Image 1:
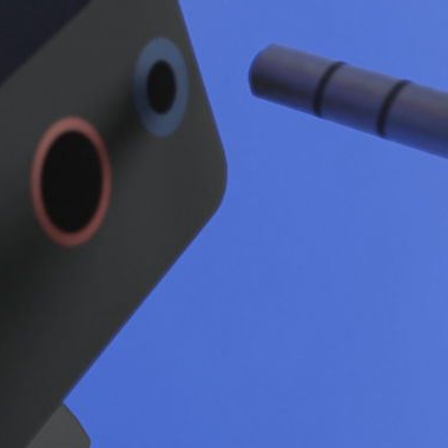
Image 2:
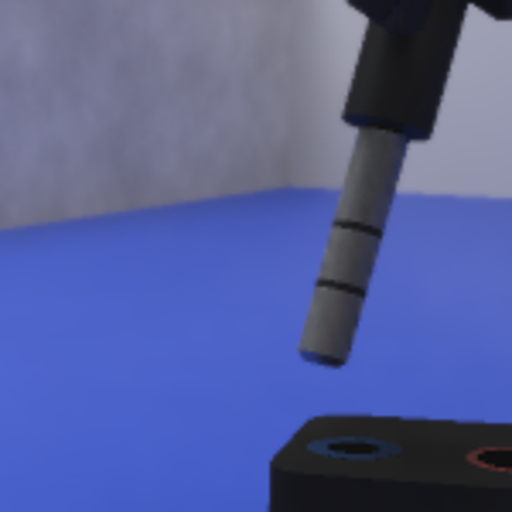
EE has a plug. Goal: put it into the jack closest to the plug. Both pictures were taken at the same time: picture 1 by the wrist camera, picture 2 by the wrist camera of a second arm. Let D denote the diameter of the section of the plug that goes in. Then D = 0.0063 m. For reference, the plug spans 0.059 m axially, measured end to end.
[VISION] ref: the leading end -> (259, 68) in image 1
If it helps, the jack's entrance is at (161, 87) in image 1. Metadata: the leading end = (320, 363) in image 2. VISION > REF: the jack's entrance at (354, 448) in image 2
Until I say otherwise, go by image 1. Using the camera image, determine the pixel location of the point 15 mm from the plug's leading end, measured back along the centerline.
(380, 104)
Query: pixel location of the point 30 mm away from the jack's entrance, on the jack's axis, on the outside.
(419, 65)
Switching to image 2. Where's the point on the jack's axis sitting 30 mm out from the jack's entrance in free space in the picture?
(364, 204)
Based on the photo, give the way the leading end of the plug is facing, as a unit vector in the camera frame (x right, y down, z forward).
[-0.26, 0.96, 0.05]
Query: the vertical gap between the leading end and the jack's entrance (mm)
10.2
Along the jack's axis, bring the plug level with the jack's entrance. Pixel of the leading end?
(317, 443)
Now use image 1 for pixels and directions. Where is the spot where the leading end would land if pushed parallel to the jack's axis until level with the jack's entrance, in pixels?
(182, 75)
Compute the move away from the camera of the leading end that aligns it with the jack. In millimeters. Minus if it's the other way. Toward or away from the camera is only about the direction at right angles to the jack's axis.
-4.7
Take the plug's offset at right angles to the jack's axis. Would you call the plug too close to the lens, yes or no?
No
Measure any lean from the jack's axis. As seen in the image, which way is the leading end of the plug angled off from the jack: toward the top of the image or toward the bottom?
top
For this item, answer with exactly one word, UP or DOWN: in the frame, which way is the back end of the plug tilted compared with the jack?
DOWN
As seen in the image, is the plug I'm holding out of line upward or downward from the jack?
upward
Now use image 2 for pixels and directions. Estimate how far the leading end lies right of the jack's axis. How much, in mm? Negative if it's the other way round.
-4.5
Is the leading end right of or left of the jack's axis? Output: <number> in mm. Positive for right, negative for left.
-4.5
